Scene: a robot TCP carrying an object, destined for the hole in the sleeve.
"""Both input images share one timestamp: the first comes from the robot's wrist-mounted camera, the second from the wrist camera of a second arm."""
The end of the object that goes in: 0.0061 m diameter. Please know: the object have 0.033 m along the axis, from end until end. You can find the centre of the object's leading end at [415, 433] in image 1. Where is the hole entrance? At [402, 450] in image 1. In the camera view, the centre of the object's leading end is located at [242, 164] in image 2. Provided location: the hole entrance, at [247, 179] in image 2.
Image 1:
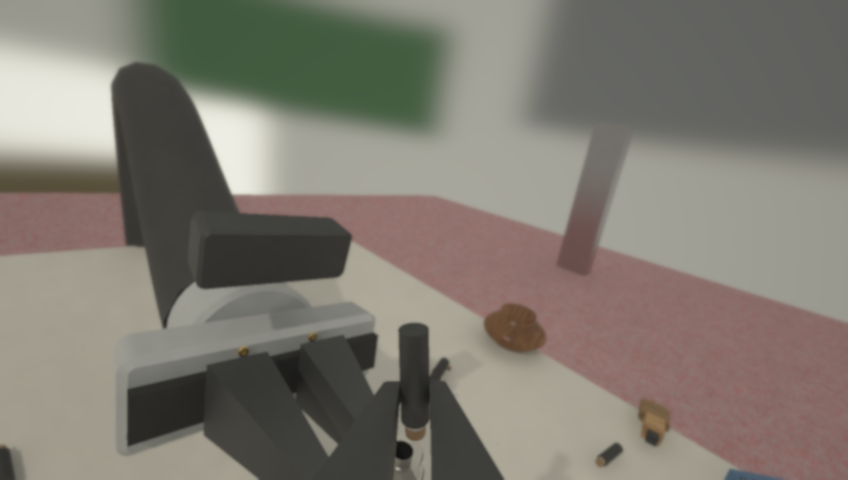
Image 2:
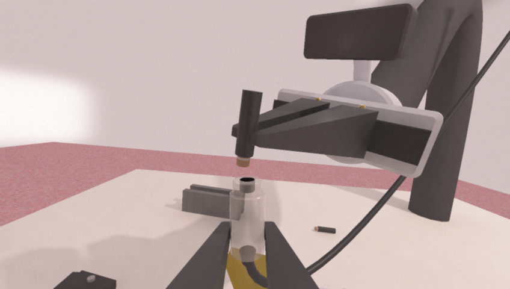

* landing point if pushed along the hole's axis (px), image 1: [411, 451]
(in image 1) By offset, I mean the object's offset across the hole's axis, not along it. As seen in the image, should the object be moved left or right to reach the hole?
Left
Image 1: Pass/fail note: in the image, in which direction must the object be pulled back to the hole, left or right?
Left
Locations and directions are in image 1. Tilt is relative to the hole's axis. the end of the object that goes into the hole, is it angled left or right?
right
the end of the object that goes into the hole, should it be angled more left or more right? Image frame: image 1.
left
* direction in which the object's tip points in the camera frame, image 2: [-0.14, 0.95, 0.29]
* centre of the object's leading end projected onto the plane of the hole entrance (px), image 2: [242, 178]
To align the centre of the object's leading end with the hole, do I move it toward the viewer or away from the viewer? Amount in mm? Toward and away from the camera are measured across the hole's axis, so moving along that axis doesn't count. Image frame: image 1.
0.5 mm toward
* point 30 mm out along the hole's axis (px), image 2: [246, 112]
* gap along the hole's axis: 6.4 mm
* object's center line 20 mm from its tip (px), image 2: [248, 122]
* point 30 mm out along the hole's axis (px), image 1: [421, 361]
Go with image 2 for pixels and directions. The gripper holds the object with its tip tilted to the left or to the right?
The tip is tilted to the left.
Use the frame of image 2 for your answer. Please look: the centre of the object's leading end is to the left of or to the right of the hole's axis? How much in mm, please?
2.0 mm left
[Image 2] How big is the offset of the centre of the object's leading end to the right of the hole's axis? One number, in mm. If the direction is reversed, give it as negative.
-2.0
